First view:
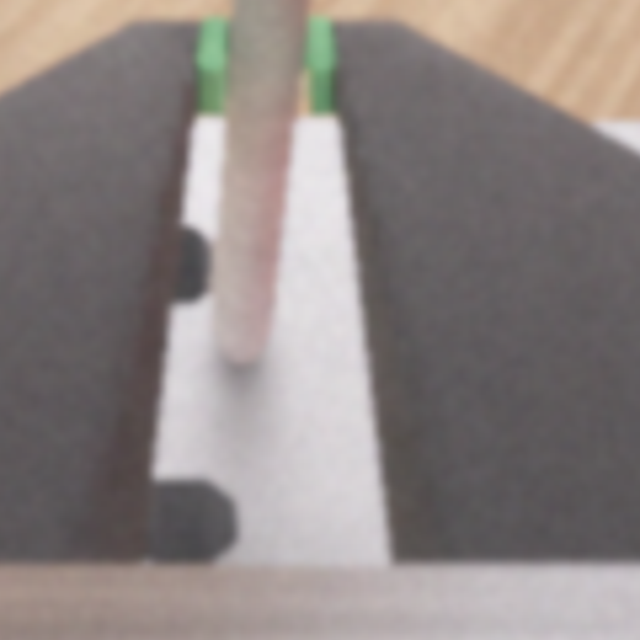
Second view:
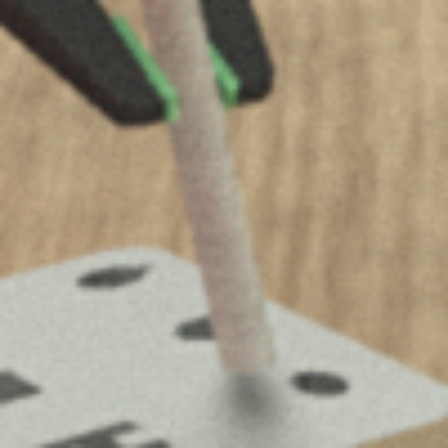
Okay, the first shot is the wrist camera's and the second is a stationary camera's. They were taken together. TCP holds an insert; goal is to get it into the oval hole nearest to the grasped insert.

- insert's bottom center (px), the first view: (242, 312)
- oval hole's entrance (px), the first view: (184, 264)
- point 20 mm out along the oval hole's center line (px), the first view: (185, 120)
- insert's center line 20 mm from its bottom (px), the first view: (253, 187)
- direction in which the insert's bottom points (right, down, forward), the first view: [-0.06, 0.69, 0.72]
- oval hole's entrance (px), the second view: (319, 383)
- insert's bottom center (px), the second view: (248, 363)
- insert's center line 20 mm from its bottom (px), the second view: (217, 220)
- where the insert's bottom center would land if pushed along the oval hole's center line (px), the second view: (250, 378)
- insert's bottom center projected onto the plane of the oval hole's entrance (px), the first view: (241, 327)

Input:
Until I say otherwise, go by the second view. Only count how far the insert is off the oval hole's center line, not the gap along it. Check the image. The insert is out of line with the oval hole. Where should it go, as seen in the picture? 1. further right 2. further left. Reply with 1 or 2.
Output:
1

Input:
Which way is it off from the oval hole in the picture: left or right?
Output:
Left

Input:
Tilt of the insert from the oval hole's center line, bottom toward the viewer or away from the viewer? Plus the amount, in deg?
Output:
7° toward

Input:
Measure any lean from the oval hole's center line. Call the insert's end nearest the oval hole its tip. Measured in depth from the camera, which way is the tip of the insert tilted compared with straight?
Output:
Toward the camera

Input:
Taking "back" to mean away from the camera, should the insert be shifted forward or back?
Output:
forward

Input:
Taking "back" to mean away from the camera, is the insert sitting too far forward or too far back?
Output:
too far back

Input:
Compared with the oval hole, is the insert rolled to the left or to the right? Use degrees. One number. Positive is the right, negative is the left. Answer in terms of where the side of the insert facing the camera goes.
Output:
-2
